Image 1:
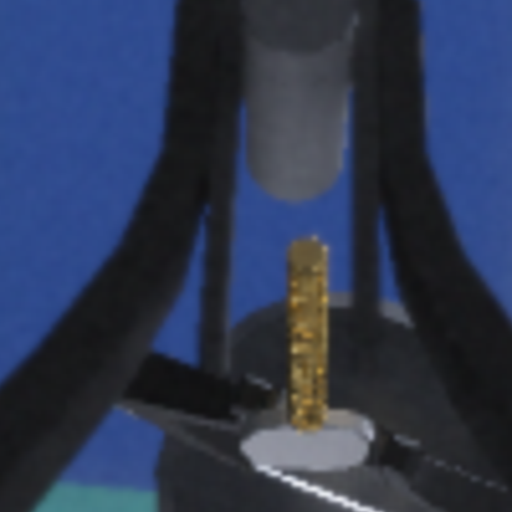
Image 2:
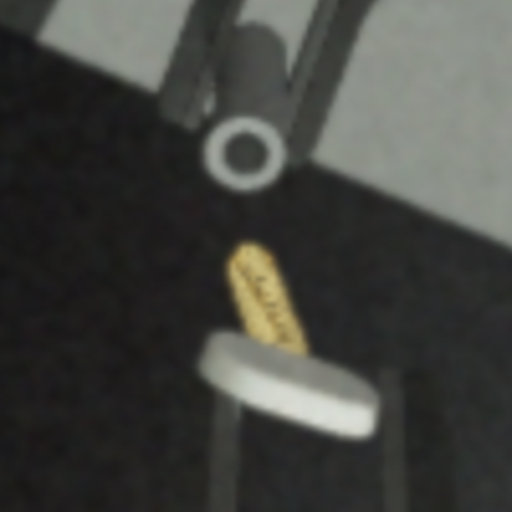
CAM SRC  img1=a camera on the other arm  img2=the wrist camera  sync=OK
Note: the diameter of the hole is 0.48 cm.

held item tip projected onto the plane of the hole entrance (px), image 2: [257, 158]
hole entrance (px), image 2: [244, 153]

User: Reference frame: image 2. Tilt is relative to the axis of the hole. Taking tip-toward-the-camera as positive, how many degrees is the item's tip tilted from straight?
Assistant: -13.6 degrees

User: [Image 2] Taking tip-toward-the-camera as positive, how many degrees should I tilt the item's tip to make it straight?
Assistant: 13.6 degrees
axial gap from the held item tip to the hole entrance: 0.0237 m
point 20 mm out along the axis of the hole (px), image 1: [292, 239]
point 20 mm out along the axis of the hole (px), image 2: [238, 240]

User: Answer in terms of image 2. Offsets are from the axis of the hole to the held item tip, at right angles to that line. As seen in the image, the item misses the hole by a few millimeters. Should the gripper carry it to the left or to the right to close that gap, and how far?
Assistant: To the left, 1.3 mm

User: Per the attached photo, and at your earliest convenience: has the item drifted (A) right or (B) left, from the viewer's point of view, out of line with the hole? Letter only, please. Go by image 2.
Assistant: A
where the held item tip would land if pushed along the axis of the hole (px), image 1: [311, 156]
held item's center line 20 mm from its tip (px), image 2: [270, 324]
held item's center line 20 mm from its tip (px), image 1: [306, 363]
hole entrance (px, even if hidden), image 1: [294, 156]

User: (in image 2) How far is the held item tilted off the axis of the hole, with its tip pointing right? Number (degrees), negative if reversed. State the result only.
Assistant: -5.7

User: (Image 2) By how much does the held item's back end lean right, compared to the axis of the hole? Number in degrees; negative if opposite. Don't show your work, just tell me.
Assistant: 5.7
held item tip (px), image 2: [250, 264]
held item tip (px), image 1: [306, 253]
